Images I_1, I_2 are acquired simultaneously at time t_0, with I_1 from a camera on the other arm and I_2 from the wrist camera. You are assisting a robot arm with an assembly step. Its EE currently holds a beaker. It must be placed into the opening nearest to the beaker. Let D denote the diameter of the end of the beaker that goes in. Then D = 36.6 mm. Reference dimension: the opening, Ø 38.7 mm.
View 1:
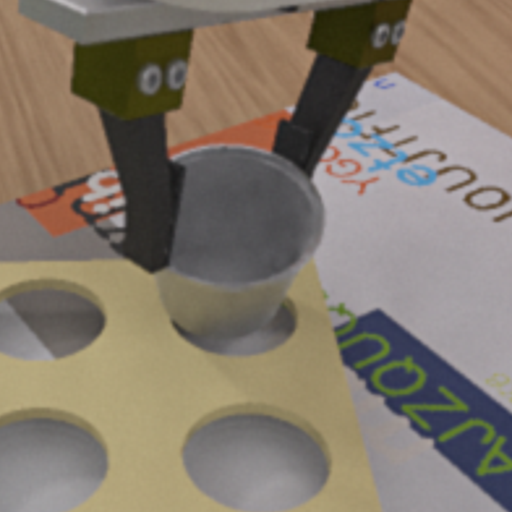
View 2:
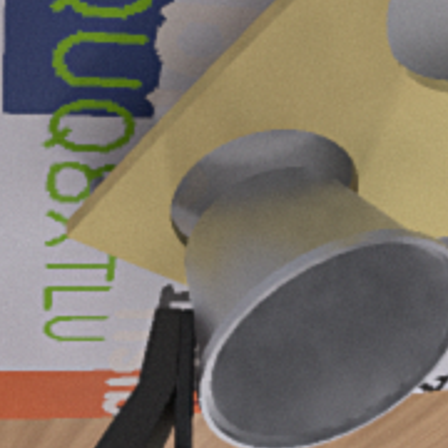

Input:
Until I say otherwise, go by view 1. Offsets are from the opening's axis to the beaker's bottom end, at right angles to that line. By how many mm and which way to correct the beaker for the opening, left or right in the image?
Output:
4.6 mm right
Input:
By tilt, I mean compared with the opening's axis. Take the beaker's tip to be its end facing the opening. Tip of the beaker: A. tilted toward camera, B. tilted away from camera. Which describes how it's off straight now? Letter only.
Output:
B
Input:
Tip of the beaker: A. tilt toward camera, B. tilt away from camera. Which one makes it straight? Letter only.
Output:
A
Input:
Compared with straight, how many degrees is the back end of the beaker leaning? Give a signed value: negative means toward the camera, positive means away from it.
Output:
-12.8°
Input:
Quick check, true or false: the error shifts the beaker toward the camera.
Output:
False
